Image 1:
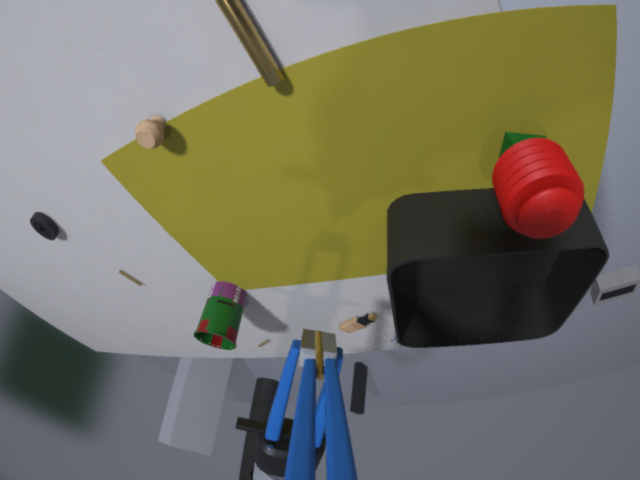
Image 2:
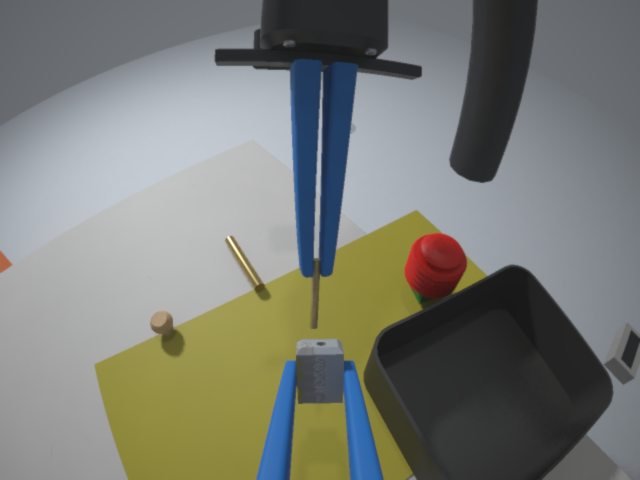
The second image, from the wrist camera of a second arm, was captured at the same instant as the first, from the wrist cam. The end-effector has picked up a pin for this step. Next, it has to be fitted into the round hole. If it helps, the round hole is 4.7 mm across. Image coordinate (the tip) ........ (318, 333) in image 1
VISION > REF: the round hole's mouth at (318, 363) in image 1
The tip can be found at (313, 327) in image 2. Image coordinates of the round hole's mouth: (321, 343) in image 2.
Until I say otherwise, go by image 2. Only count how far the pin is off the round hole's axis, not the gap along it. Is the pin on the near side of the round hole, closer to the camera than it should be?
No
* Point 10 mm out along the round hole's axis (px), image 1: (318, 372)
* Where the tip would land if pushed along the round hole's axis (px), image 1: (318, 332)
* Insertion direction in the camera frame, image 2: [0.01, 0.99, 0.11]
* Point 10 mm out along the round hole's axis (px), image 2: (321, 324)

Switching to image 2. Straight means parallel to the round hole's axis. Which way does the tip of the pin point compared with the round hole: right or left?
Left

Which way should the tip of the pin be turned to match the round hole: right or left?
Right

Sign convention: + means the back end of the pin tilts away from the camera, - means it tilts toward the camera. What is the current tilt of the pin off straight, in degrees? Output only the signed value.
-8

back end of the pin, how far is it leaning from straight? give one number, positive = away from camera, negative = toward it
-8°
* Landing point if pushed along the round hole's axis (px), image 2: (313, 328)
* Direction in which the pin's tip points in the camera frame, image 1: [-0.03, -0.31, 0.95]
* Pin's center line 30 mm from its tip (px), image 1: (319, 366)
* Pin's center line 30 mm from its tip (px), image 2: (315, 274)

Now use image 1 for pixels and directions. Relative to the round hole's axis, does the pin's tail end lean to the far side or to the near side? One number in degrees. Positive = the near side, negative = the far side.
-8

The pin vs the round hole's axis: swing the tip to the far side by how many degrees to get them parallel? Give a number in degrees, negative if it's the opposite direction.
8
